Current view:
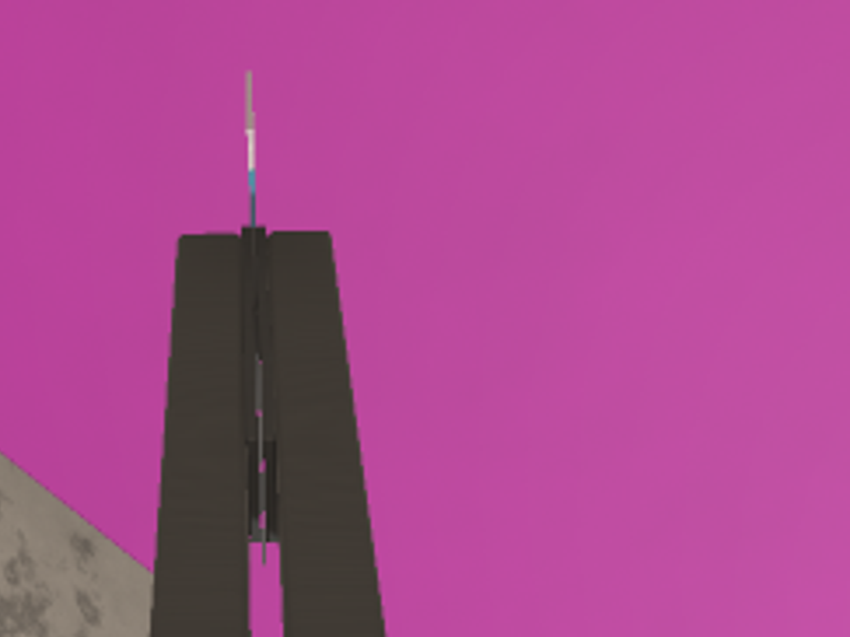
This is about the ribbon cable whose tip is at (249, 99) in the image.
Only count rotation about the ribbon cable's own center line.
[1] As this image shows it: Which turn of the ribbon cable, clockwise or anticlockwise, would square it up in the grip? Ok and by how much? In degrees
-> Anticlockwise, 0.2 degrees
